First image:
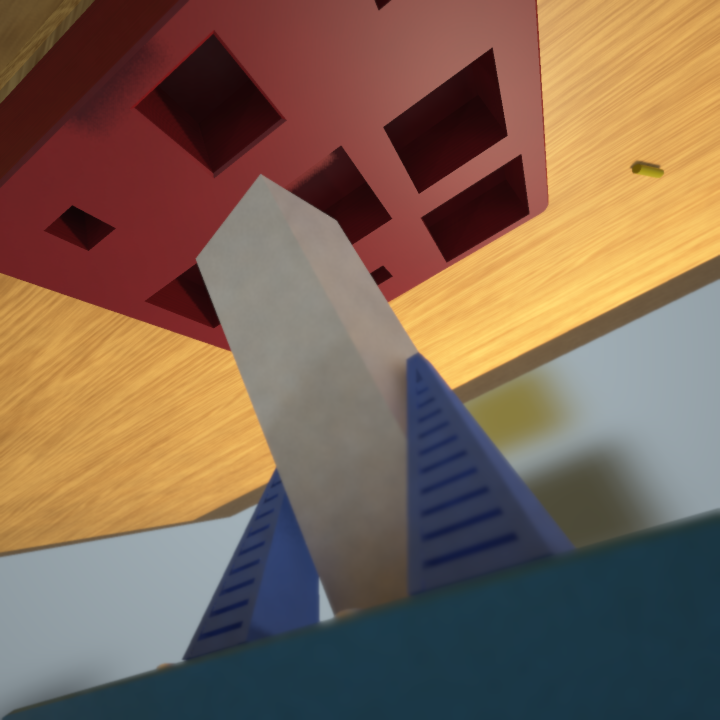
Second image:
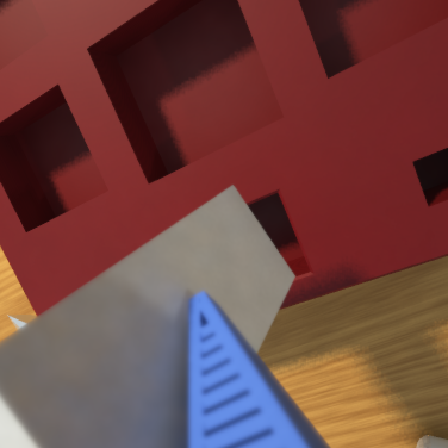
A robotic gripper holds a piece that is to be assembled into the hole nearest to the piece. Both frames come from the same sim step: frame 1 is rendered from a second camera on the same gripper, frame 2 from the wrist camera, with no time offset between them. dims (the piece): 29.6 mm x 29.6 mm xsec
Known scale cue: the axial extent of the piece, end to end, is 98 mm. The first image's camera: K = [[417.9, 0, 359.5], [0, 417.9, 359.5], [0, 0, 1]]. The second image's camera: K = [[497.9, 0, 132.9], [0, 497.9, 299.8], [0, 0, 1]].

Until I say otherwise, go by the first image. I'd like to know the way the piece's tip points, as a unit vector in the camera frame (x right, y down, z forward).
[-0.43, -0.80, 0.42]
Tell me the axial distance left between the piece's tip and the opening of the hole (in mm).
44.8 mm
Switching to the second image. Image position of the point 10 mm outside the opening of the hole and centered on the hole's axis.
[249, 256]
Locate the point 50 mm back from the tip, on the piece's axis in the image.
[147, 334]
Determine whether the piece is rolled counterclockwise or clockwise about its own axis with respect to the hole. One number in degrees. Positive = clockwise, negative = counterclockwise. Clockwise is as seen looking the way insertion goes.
-11
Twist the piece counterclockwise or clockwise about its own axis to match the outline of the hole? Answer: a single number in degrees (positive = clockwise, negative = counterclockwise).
11
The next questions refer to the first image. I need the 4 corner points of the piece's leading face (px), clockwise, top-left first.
[260, 173], [336, 220], [276, 286], [195, 258]
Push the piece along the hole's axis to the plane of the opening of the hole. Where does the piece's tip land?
[234, 135]
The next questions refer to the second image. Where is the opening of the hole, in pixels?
[253, 249]
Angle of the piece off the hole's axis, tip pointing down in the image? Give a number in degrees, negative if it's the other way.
-3
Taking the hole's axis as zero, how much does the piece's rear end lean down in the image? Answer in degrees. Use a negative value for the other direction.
3
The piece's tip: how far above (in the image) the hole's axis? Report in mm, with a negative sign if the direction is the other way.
8.1
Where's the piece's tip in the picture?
[220, 258]
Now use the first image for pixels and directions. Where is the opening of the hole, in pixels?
[213, 115]
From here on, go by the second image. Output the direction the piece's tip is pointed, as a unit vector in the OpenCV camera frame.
[0.43, -0.37, 0.82]
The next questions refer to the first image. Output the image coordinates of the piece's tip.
[269, 238]
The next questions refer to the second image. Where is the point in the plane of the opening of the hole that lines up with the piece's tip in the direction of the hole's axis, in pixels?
[243, 226]
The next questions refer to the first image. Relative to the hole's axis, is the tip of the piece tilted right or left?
Left
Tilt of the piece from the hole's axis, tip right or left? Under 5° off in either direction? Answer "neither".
Left
